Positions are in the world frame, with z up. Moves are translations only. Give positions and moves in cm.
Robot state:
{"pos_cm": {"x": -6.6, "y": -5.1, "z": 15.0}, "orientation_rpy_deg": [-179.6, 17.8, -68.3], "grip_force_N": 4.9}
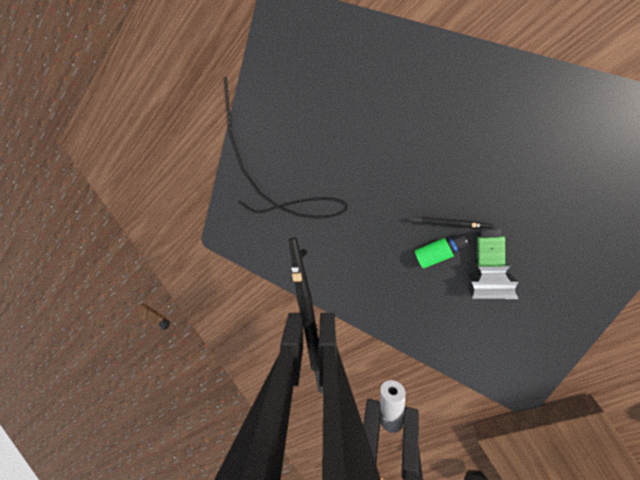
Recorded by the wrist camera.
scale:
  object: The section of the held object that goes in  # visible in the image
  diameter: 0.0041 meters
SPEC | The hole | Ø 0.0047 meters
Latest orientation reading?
[-179.6, 17.8, -68.3]
